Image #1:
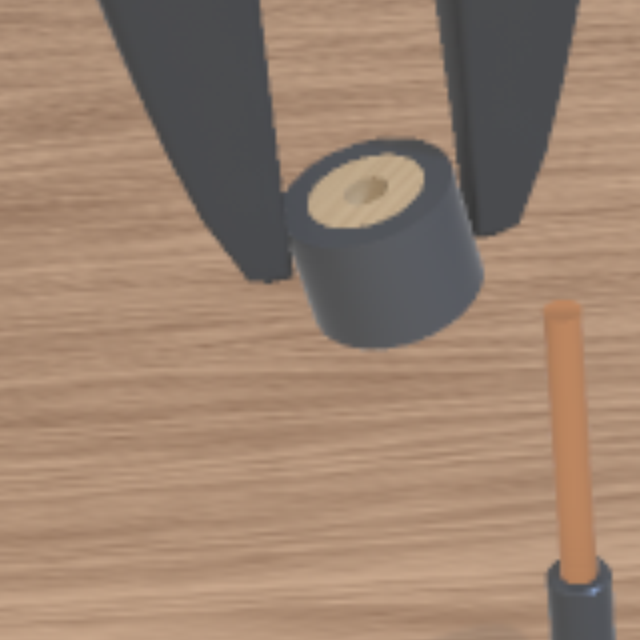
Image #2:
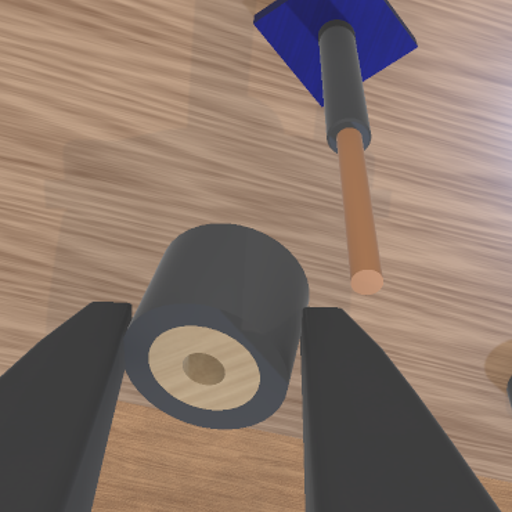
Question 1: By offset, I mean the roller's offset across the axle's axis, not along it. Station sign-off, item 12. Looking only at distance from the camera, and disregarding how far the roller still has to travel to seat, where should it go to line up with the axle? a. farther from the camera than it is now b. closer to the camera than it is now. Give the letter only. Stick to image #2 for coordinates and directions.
a
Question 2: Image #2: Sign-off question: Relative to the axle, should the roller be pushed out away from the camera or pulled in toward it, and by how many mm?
Out away from the camera, 6.4 mm
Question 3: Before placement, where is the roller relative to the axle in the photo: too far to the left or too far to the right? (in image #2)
It's too far to the left.
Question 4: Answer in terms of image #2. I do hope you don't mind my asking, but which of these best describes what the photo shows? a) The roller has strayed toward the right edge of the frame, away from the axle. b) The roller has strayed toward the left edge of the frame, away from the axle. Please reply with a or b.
b
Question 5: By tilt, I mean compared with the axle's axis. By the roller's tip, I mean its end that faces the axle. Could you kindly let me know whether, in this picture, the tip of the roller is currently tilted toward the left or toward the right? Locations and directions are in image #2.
The tip is tilted toward the right.
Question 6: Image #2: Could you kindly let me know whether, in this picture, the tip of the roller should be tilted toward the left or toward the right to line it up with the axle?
The tip should be tilted toward the left.
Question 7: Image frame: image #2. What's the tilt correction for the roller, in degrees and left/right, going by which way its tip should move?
11° left
